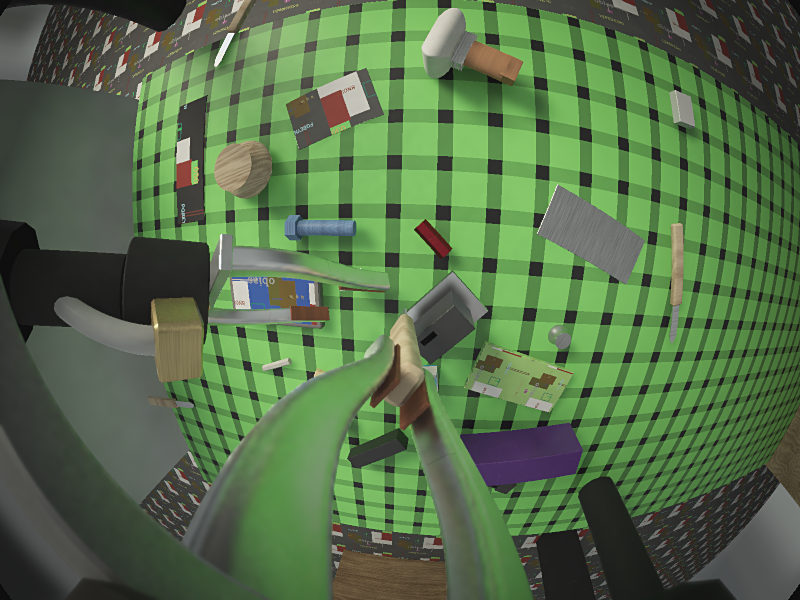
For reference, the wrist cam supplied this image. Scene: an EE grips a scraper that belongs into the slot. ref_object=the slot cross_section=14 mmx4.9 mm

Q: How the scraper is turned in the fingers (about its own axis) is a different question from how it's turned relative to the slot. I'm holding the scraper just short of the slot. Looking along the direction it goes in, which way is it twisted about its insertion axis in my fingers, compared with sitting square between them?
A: Counterclockwise

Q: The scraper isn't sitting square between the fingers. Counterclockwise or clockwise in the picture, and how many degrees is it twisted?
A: Counterclockwise, 7°

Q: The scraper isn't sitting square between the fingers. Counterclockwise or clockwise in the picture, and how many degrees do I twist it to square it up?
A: Clockwise, 7°

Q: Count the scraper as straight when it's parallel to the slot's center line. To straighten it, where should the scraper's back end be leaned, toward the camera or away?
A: It should be leaned away from the camera.

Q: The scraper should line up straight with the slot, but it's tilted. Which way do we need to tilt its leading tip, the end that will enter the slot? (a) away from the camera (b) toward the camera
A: b

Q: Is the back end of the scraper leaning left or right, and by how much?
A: Right, 6°

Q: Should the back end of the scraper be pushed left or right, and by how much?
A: Left, 6°

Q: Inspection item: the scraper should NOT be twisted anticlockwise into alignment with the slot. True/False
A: True

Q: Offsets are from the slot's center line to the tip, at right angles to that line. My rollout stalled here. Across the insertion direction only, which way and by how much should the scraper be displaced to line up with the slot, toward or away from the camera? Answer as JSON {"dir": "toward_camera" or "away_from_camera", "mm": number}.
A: {"dir": "away_from_camera", "mm": 16.8}

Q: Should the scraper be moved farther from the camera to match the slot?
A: Yes

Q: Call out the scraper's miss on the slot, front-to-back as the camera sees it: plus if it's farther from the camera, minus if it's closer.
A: -16.8 mm

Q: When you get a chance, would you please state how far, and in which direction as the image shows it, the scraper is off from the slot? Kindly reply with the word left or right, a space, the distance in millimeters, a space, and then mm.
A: left 24.7 mm

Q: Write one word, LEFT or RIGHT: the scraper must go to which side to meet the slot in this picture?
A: RIGHT

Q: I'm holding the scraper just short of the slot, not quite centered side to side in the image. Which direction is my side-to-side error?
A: Leftward.
